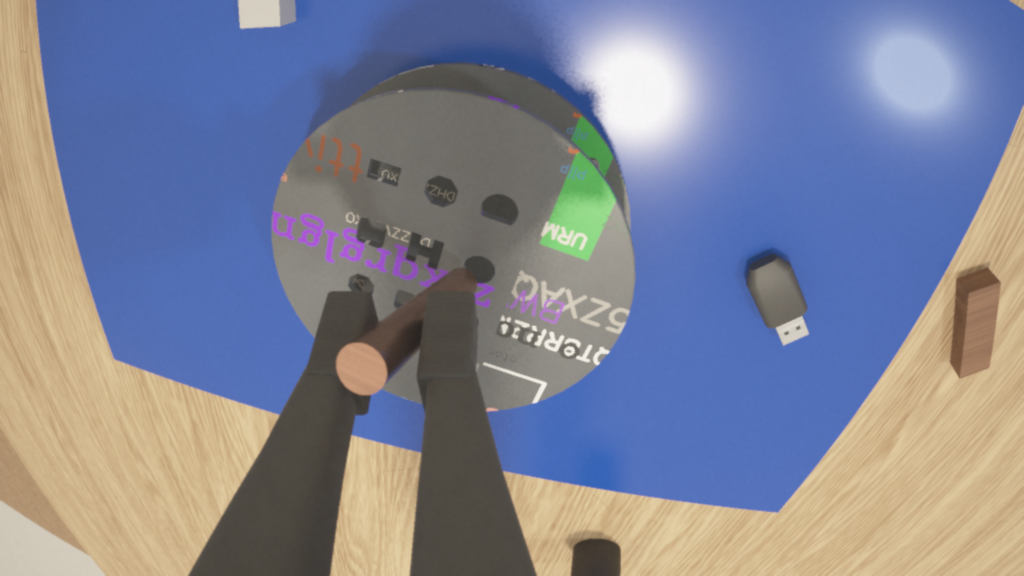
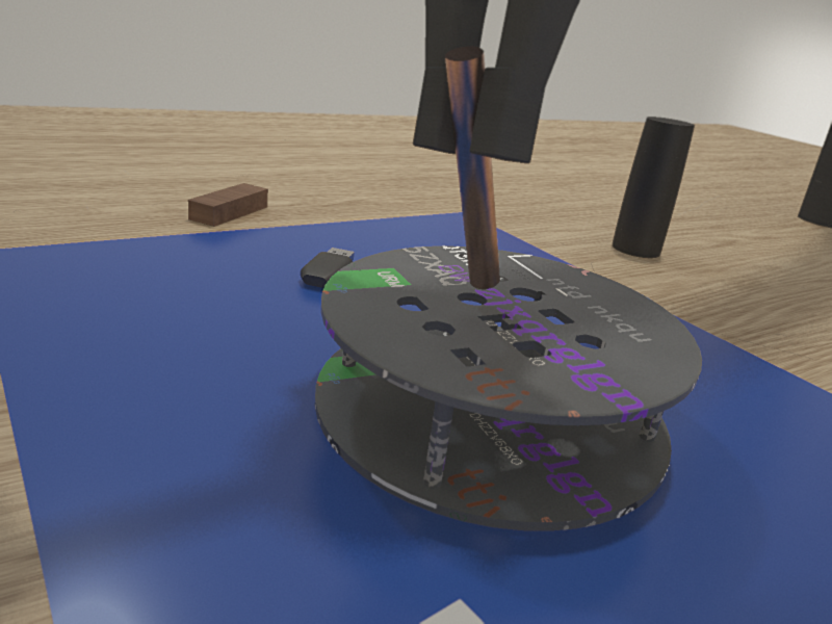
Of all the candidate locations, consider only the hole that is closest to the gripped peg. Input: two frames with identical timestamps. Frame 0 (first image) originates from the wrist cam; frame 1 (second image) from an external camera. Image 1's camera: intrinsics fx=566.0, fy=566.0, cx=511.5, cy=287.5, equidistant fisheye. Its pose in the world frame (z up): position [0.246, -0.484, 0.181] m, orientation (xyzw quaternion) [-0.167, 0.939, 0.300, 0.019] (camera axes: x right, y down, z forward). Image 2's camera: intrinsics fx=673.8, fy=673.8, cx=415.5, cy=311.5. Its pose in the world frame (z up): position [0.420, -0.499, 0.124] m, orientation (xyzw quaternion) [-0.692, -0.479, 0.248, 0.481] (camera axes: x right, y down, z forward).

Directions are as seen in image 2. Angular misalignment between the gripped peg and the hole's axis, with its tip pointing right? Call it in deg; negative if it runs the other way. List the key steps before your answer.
Tip at (484, 279)
50 mm back along its center line: (472, 137)
If it were straight, that would be at (512, 122)
The difference has a component of 36.1 px left
At about 3.53 px/mm, that's 36.1 / 3.53 = 10.2 mm
Its rear end leans asin(10.2 / 50) = 12° that way, so its tip points right
=> 12
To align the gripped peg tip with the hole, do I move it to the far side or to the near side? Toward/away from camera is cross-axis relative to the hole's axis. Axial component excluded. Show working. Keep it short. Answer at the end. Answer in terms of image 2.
Image 2: tip at (484, 279), hole at (472, 298)
Image 1: tip at (461, 283), hole at (478, 269)
Let g be the gap along the axis, d the offset away from image 2's camera, and s the offset to the right in image 2
s ≈ 3.0 mm
In image 2 it looks 6.7 mm out along the axis: 0.92 g + 0.39 d = 6.7
In image 1 it looks -3.7 mm across the axis (right is positive): 0.83 d - 0.55 s = -3.7
Solving: g = 8.3 mm, d = -2.5 mm
=> Far side
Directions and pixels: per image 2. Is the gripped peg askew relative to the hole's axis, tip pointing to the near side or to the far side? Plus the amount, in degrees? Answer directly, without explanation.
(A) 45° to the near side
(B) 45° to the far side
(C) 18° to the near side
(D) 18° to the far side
D
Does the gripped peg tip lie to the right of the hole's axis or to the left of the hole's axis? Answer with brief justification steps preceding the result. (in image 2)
Tip at (484, 279), hole at (472, 298)
Gap along the axis ≈ 8.3 mm
Pushed straight in, it lands at (480, 303)
Its miss has a component of 9.1 px right
Scale that way ≈ 3.04 px/mm
Offset = 9.1 / 3.04 = 3.0 mm
=> Right
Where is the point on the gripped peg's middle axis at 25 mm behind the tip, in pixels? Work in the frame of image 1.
(437, 304)
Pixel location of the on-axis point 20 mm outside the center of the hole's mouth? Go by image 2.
(481, 241)
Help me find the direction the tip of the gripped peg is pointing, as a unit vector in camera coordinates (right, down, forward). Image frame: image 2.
[0.14, 0.75, 0.65]
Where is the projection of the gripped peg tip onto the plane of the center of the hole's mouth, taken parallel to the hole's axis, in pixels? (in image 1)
(466, 268)
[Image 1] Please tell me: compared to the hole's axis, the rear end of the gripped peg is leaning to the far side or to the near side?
Near side
